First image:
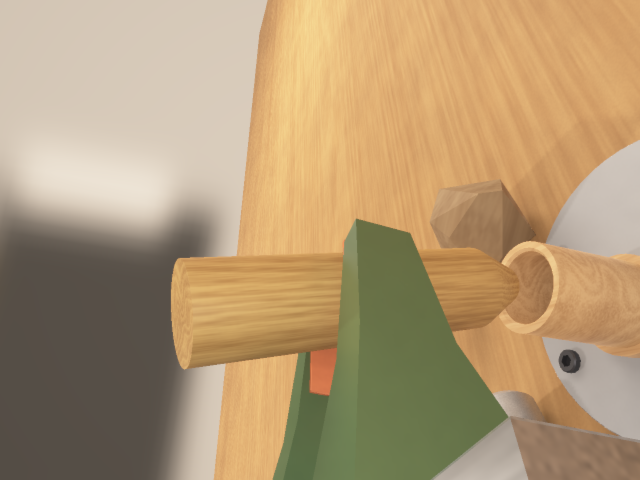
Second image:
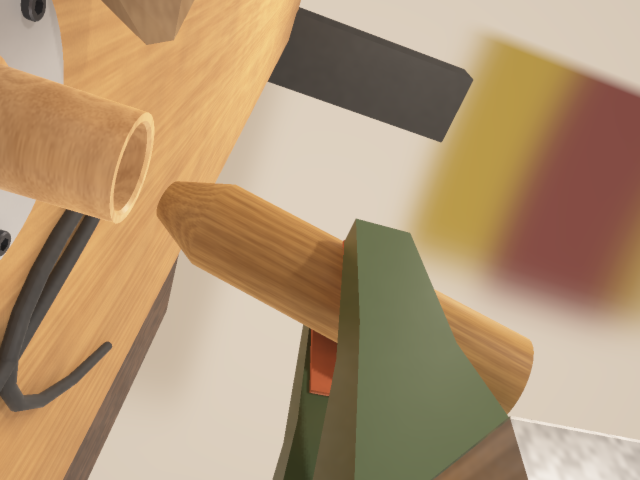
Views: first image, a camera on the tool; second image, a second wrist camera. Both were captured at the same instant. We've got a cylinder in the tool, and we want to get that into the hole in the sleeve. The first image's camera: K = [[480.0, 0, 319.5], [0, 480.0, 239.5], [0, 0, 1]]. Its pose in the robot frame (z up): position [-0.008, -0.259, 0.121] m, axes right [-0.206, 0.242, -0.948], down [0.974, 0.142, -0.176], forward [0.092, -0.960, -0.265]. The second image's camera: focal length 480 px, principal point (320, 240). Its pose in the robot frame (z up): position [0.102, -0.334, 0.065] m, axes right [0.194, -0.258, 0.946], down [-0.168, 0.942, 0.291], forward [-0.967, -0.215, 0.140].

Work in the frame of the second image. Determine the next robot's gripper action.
Tilt the cylinder's tail end 11° up in the image and 12° farther from the camera, pivoting on its tip. Move the cylinder 4 mm up in the image and 1 mm farther from the camera. Then guide it straight in.
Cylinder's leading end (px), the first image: (504, 284)
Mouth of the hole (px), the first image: (523, 286)
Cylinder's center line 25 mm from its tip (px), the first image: (420, 292)
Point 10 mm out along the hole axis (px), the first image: (489, 280)
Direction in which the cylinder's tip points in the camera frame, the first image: [0.89, -0.02, 0.46]
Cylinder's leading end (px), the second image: (169, 199)
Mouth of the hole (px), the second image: (133, 168)
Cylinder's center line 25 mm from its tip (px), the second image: (278, 258)
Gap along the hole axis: 8 mm
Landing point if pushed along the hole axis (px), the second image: (127, 187)
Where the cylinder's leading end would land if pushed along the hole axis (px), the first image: (534, 290)
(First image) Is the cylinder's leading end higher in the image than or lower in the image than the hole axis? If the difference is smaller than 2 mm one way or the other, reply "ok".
ok
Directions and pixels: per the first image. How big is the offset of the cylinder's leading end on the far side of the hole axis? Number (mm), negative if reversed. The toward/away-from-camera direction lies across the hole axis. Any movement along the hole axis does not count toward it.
-4
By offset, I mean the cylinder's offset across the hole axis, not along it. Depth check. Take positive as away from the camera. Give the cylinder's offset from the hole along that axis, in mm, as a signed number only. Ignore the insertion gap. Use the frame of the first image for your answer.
-4
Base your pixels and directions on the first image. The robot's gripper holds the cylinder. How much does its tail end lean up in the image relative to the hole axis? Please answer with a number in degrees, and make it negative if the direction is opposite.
-11
